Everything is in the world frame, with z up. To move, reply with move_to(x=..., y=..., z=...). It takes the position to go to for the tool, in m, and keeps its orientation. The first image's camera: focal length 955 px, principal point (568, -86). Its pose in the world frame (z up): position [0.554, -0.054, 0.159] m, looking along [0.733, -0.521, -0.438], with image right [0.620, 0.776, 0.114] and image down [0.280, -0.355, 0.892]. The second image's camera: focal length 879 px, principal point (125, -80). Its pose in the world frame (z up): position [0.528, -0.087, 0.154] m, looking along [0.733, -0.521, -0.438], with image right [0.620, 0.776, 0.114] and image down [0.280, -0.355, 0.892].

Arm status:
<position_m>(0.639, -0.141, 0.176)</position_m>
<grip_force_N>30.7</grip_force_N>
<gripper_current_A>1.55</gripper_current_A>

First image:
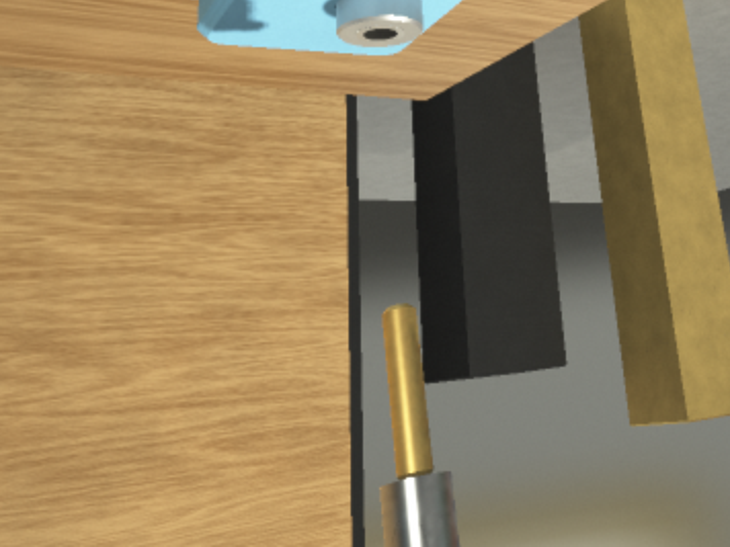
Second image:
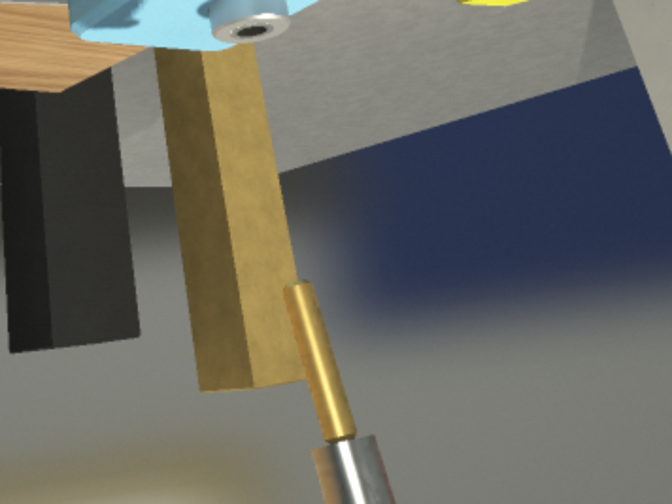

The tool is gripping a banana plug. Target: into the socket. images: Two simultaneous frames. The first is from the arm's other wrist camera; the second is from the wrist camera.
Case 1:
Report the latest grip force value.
30.7 N
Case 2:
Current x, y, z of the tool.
(0.639, -0.141, 0.176)
